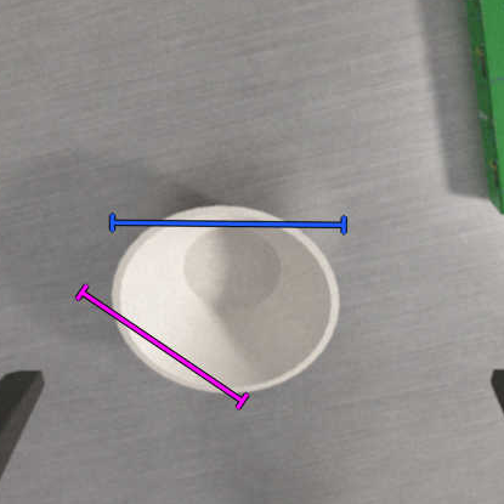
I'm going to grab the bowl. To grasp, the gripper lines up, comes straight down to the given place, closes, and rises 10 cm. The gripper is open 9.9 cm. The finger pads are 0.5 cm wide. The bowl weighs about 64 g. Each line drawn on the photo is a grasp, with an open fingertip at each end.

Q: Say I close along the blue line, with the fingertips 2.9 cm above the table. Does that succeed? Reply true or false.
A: false
